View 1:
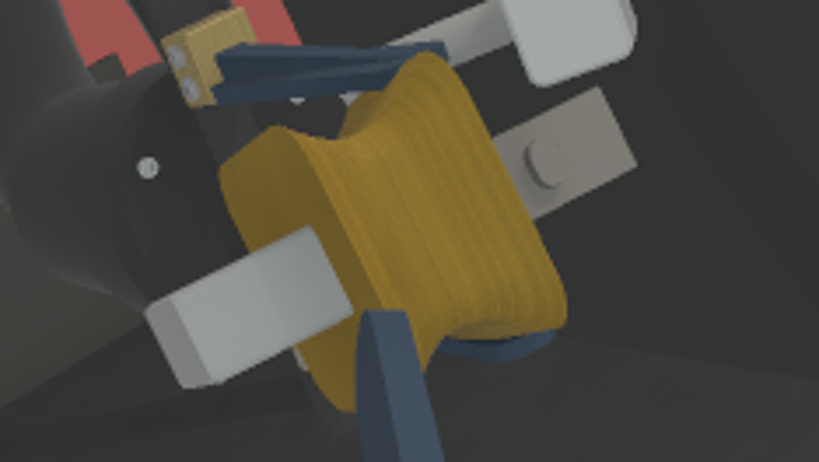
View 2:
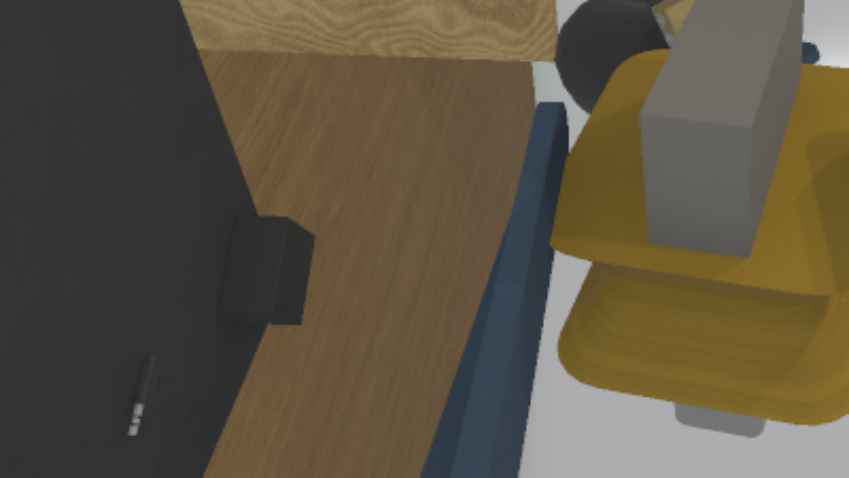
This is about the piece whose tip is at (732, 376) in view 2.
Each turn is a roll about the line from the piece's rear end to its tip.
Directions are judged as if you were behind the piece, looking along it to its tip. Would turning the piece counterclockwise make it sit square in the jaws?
yes

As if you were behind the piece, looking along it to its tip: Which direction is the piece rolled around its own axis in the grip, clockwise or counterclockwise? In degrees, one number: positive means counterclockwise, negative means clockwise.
-13

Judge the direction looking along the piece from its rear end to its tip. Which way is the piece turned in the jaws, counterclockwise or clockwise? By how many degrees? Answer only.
clockwise, 13 degrees

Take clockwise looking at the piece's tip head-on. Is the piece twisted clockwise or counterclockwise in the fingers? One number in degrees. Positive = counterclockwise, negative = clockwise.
13
